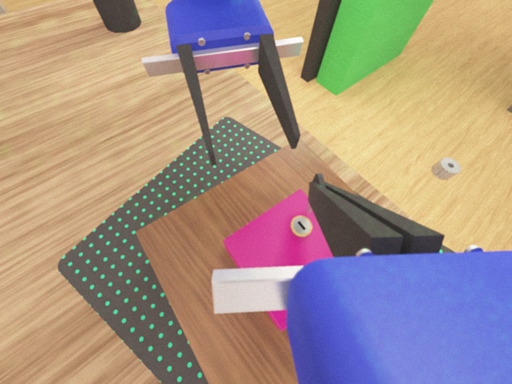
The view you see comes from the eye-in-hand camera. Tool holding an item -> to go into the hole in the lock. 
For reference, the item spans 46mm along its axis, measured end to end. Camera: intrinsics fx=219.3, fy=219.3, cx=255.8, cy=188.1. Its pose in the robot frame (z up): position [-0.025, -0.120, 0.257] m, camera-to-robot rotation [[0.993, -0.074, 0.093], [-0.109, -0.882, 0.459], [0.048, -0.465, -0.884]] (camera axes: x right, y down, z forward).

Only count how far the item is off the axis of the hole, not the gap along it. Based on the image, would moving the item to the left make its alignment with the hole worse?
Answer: No

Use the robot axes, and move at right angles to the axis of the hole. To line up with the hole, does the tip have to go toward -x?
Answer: Yes

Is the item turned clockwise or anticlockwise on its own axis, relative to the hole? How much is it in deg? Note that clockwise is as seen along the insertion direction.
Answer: 33.1° clockwise

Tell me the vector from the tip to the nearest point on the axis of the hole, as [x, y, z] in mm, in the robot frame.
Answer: [-7.1, -12.4, 0.0]

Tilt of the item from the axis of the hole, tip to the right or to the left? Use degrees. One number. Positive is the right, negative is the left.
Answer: +2.2

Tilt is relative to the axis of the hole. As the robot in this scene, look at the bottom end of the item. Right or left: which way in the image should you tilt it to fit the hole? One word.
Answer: left

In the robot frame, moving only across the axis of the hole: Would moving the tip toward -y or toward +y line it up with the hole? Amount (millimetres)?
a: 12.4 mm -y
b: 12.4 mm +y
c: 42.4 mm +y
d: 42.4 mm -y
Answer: a

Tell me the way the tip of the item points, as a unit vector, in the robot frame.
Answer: [0.04, 0.00, -1.00]

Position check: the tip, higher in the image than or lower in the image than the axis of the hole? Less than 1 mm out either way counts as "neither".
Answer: Higher

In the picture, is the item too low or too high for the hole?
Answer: It's too high in the picture.
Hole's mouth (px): [301, 225]
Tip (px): [307, 210]
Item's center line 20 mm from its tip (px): [312, 200]
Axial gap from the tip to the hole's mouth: 1.1 mm
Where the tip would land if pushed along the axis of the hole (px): [306, 210]
